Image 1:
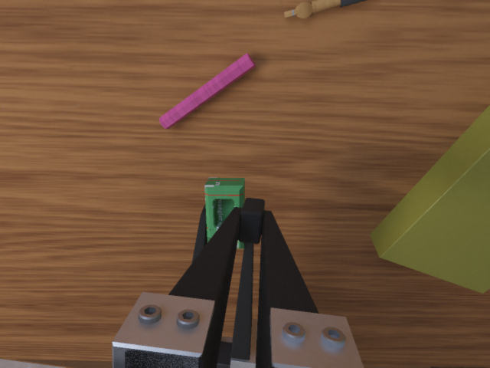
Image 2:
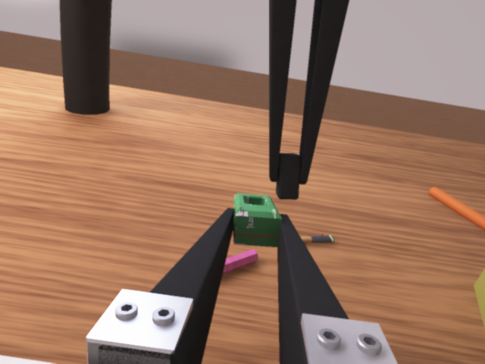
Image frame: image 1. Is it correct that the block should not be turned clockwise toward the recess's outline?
Yes
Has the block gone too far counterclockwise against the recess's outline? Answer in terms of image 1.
No
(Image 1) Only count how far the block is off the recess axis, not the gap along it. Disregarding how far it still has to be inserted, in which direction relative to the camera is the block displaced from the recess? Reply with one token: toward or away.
toward
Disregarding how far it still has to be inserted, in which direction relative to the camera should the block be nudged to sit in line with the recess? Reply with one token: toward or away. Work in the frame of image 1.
away
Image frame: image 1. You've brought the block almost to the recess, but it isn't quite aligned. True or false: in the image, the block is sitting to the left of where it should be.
False
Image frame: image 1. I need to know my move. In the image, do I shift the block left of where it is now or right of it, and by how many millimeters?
Left of it, 16.5 mm
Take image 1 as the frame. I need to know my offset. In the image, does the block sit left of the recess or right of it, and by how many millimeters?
Right of it, 16.5 mm
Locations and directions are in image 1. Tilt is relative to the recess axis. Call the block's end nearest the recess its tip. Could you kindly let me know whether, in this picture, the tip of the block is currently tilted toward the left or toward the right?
The tip is tilted toward the right.
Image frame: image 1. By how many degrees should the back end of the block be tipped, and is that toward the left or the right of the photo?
4°, toward the right.
